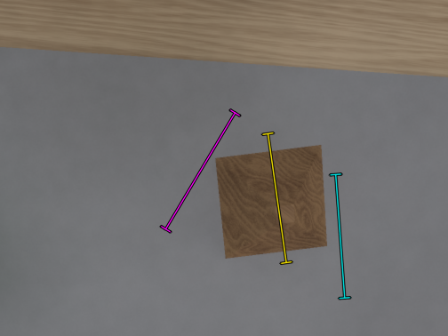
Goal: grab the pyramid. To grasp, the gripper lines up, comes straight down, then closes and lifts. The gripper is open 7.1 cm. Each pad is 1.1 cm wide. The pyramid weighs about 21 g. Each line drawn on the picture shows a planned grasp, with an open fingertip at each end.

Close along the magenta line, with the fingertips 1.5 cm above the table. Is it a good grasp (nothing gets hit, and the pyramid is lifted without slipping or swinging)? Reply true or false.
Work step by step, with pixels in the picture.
Open fingertips: (165, 229) and (235, 112)
Way in: clear.
Between the pads: nothing. They close 2.1 cm to the side of it.
Answer: false
